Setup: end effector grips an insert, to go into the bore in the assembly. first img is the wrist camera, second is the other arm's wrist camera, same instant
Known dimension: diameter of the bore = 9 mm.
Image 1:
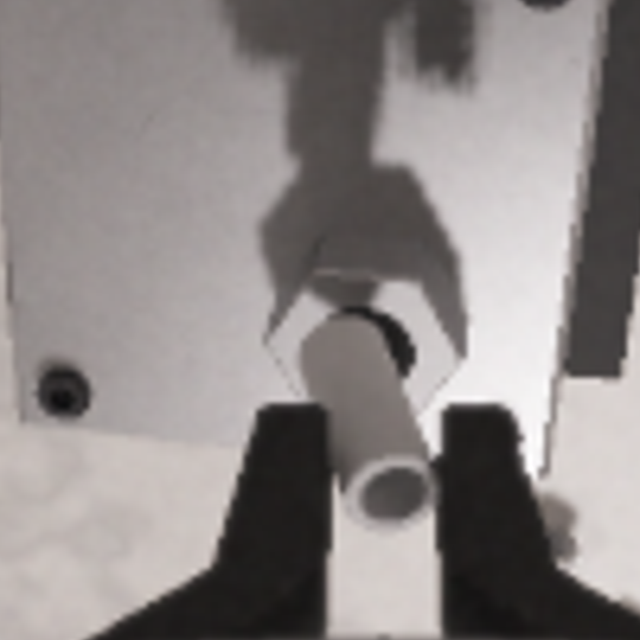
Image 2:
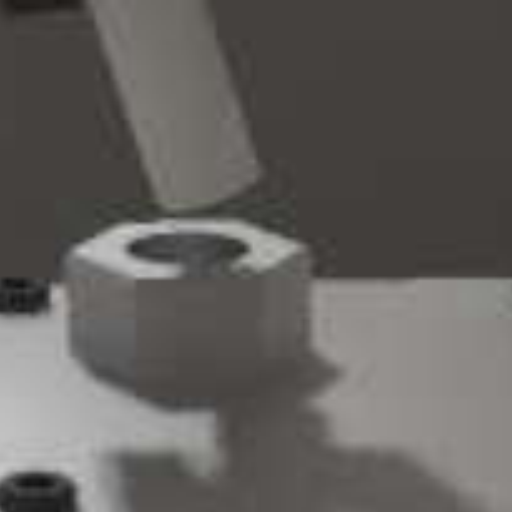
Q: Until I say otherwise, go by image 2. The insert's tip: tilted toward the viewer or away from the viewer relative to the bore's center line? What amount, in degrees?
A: 2.8 degrees away
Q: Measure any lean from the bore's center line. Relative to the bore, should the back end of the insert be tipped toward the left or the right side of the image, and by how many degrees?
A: Toward the right side, 18.0 degrees
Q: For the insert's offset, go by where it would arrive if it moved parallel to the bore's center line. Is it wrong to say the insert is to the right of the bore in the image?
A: No
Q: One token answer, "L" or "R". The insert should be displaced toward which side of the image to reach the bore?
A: L
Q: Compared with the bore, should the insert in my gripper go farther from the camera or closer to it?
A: It should go farther from the camera.
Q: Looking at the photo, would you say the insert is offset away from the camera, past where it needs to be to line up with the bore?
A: No
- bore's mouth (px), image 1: (362, 352)
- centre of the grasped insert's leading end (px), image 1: (341, 354)
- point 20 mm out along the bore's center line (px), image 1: (333, 496)
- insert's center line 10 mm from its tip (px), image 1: (367, 423)
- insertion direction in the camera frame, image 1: [0.10, -0.52, 0.85]
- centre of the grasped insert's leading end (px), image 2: (209, 188)
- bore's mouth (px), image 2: (188, 248)
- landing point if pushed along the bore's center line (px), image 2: (210, 258)
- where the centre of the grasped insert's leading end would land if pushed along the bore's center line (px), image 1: (348, 323)
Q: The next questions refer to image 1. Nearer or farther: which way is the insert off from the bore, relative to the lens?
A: Nearer
